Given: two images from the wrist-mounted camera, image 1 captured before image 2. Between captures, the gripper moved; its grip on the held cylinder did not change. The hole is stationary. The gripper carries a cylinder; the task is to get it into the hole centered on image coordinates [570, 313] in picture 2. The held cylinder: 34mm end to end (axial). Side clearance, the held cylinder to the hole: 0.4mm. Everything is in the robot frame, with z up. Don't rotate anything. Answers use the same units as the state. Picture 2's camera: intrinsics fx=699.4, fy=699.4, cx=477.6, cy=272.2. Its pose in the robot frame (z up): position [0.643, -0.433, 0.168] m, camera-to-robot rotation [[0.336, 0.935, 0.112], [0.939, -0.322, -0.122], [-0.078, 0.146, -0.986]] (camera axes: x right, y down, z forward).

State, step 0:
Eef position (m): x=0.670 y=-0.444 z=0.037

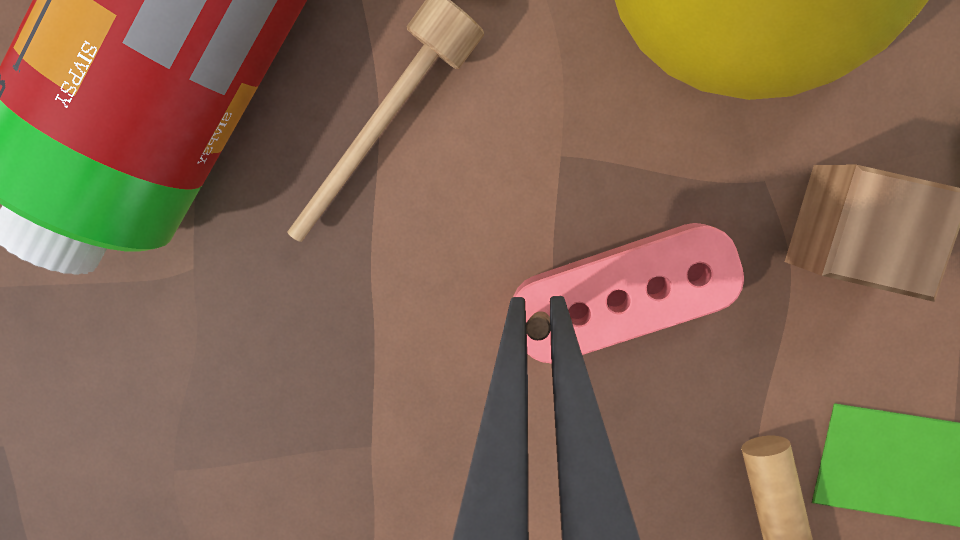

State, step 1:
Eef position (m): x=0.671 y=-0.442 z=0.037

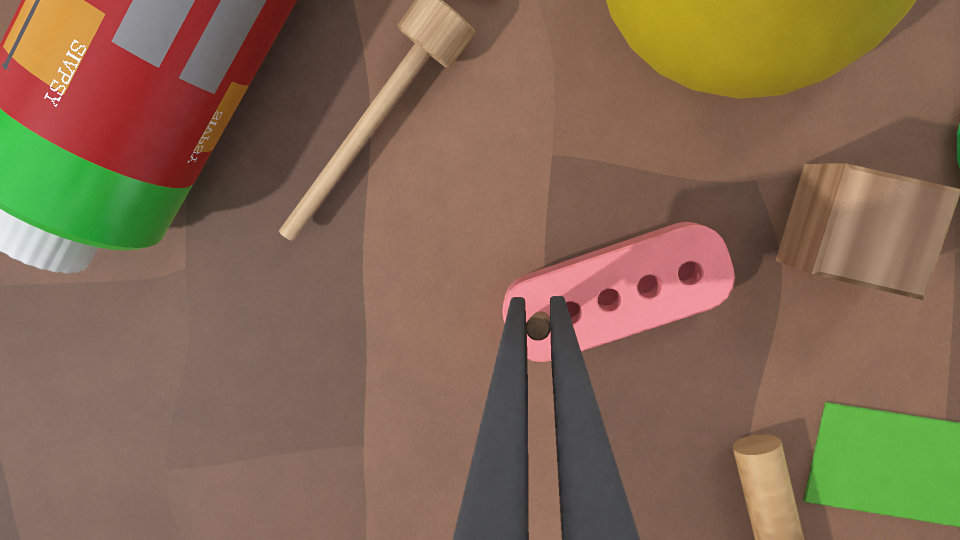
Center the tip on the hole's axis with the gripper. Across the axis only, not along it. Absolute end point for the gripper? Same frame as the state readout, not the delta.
x=0.672 y=-0.435 z=0.037
